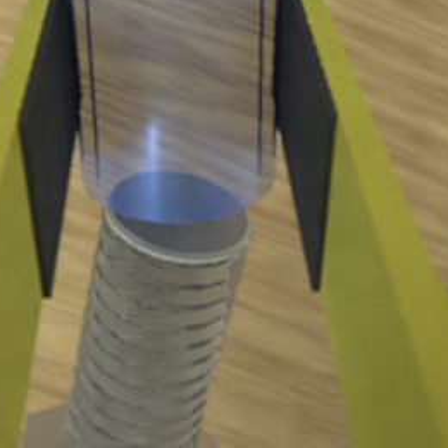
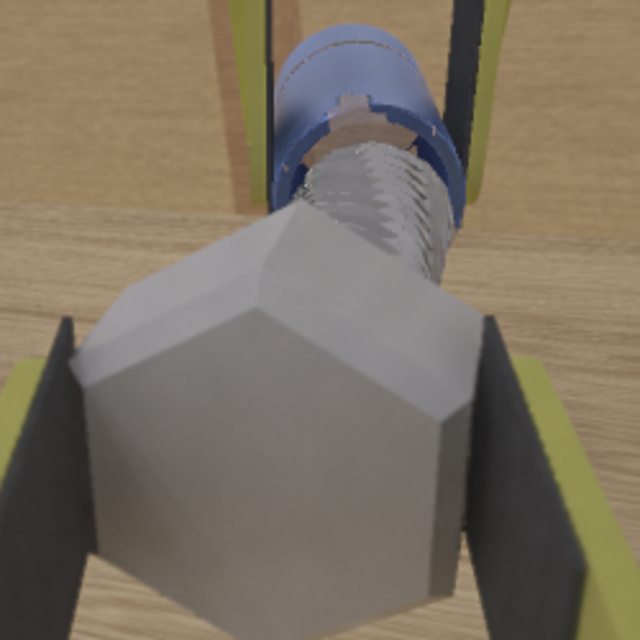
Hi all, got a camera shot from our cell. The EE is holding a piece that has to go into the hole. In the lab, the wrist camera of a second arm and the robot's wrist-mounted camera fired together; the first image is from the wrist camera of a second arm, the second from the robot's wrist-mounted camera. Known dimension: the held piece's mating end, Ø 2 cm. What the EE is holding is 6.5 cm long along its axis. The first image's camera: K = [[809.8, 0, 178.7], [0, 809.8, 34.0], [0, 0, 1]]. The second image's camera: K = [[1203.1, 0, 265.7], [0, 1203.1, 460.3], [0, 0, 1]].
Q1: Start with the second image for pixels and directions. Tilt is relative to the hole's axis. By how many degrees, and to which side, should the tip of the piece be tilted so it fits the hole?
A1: 11° to the left

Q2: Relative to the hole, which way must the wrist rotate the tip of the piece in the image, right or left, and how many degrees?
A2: Left, 11 degrees

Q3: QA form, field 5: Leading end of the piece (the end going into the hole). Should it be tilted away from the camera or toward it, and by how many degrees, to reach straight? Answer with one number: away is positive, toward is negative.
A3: -3°

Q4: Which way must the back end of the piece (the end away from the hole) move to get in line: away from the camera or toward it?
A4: Away from the camera

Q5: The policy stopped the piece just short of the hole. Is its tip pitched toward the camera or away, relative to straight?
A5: Its tip is pitched away from the camera.
